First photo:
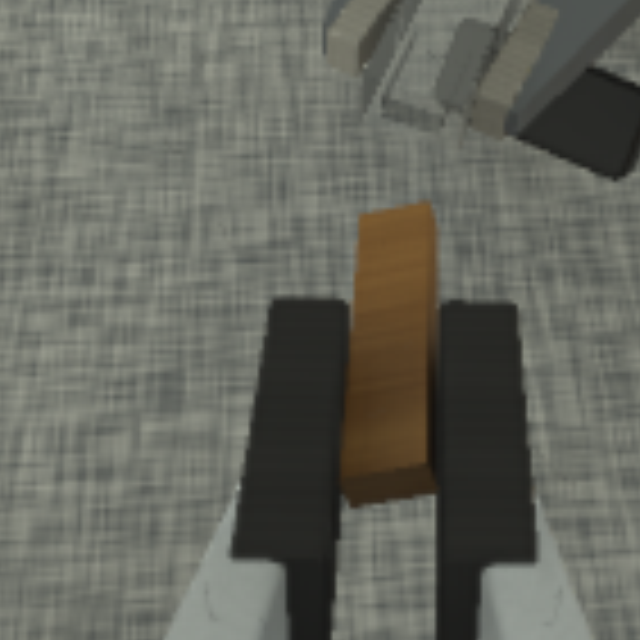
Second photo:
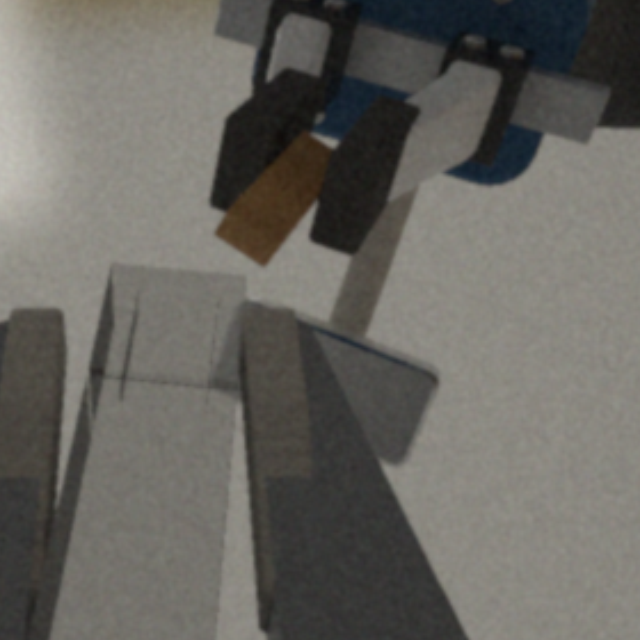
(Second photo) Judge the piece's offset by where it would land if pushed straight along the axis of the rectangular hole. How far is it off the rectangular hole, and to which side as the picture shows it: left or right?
8.1 mm to the right
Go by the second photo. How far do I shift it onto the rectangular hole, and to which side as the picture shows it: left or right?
8.1 mm to the left
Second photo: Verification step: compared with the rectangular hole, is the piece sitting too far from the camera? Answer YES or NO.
YES
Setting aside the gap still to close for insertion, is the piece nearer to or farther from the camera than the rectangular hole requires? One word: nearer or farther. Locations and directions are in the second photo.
farther
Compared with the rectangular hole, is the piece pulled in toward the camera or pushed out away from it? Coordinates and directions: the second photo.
Pushed out
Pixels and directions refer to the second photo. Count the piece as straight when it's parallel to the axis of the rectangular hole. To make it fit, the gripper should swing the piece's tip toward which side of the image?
Right
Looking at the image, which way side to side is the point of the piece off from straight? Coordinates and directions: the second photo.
Left
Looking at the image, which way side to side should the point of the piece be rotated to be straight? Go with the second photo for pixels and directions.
Right
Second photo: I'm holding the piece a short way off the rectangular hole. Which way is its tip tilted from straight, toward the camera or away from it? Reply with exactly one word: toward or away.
toward
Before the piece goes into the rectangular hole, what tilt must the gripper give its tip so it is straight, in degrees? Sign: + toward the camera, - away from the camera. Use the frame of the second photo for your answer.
-15°
